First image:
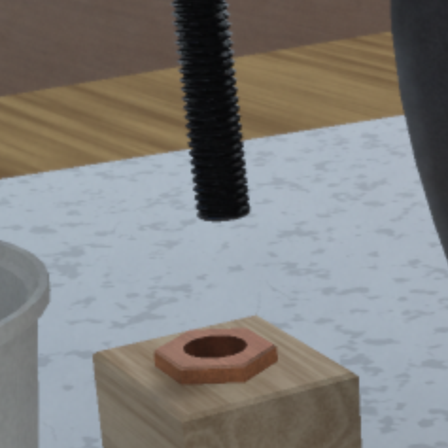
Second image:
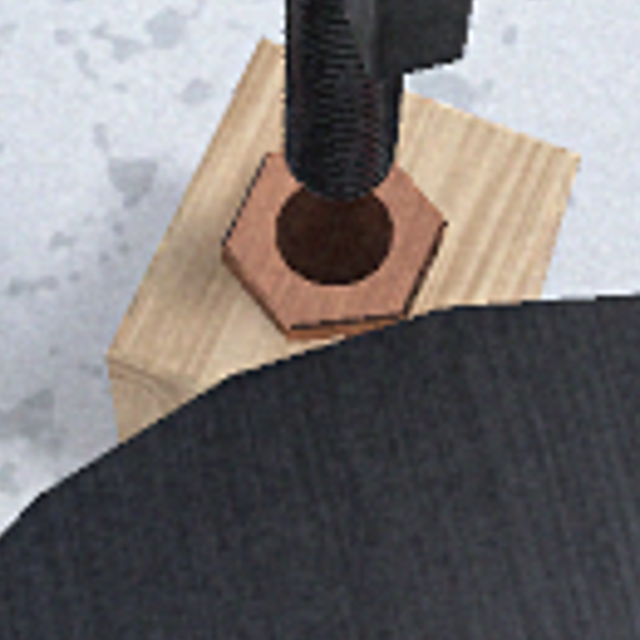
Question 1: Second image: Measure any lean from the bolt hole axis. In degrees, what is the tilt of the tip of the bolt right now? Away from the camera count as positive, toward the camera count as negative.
-2°

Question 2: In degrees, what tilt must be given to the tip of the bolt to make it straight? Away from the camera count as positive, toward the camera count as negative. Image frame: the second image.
+2°

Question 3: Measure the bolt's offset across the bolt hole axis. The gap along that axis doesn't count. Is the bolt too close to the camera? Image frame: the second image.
Yes.

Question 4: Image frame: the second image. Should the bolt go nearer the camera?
No

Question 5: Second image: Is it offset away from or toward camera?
Toward
